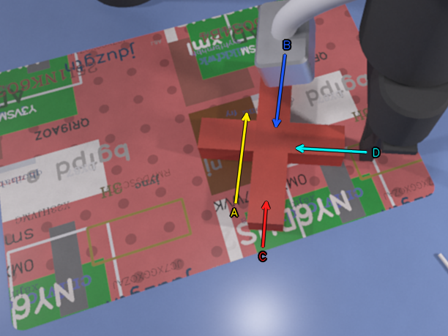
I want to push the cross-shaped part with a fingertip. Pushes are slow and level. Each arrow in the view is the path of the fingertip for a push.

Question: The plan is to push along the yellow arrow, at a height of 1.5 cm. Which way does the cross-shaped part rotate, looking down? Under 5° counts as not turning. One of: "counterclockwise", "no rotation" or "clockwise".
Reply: clockwise

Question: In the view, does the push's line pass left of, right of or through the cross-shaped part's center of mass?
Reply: Left of it

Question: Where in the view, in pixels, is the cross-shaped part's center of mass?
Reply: (272, 142)

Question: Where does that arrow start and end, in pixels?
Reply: From (235, 202) to (246, 114)
